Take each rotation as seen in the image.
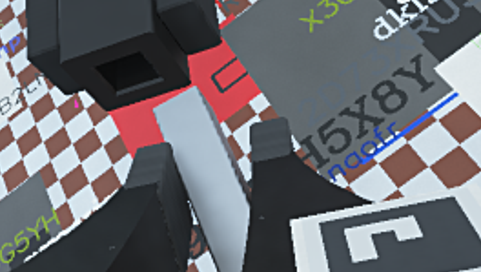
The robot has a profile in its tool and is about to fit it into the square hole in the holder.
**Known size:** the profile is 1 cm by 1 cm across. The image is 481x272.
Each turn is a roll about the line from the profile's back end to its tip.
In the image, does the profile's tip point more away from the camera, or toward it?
Away
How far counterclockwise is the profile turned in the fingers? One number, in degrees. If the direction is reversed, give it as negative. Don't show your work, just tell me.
9
